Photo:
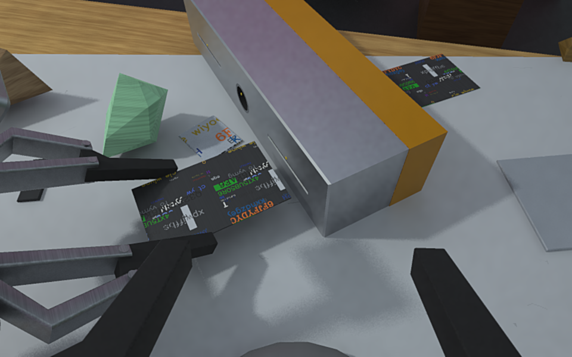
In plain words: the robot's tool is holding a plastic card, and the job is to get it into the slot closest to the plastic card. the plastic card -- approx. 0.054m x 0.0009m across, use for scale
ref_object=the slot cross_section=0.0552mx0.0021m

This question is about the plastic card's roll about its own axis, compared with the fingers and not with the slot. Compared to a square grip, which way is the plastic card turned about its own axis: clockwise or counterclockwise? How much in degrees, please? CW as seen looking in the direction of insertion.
0°
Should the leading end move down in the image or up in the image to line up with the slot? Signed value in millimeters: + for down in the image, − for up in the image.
+0.2
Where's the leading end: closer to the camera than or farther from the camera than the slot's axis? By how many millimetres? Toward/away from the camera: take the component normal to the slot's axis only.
Unclear from this view: somewhere between 5.0 mm closer and 5.0 mm farther. I'd look again from closer, or from another side.
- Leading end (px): (271, 168)
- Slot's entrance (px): (286, 162)
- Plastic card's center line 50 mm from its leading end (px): (199, 198)
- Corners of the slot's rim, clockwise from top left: (268, 134), (307, 191), (307, 193), (268, 136)
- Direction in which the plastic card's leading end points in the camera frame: [0.88, -0.38, 0.27]
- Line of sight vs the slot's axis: 73°
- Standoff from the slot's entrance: 10.5 mm
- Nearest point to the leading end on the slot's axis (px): (272, 168)
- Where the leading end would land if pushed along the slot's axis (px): (286, 162)
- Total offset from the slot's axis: 0.5 mm
